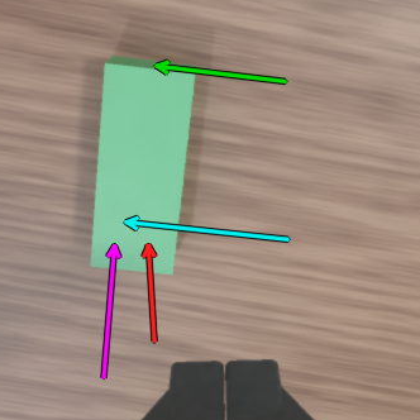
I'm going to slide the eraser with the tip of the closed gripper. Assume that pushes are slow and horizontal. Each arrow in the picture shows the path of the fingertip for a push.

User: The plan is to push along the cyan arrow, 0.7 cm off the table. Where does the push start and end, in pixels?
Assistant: From (287, 239) to (126, 222)

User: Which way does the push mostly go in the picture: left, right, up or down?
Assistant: left

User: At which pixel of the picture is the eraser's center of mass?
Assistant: (143, 166)

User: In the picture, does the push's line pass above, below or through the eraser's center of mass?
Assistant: Below it

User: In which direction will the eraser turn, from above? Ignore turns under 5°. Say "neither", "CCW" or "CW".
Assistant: CW
